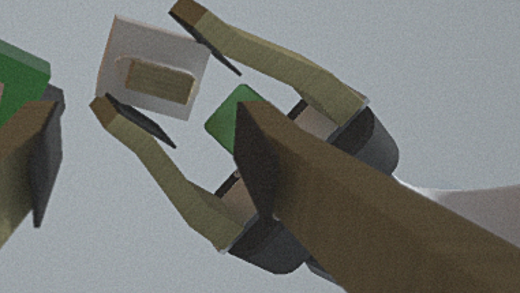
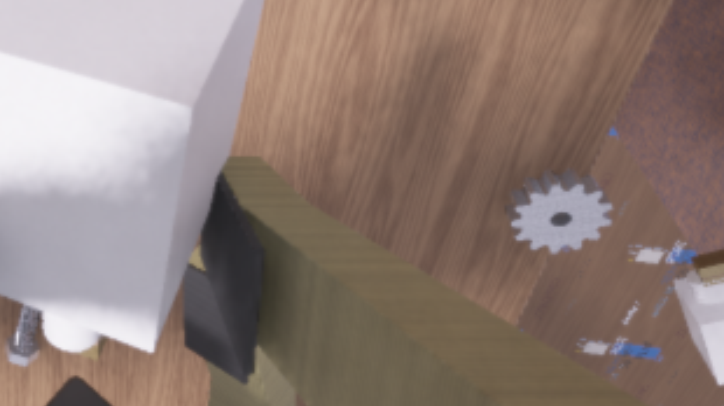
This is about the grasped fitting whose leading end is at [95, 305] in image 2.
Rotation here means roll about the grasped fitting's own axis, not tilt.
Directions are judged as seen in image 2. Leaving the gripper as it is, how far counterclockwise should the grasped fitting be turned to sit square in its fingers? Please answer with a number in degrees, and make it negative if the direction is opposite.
23.6
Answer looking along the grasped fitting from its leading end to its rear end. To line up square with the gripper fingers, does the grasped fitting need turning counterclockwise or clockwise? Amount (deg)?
23.6 degrees clockwise
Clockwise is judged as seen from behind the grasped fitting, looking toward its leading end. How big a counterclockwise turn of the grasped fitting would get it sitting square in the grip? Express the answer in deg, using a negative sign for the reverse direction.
23.6
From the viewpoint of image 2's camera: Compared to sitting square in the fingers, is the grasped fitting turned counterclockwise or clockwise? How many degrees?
23.6 degrees clockwise
